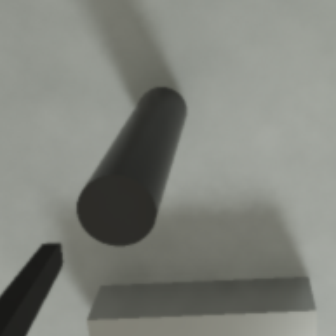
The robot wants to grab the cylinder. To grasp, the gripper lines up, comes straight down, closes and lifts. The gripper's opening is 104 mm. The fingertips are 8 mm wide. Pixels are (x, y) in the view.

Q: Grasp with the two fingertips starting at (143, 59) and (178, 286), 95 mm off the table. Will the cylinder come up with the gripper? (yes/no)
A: no
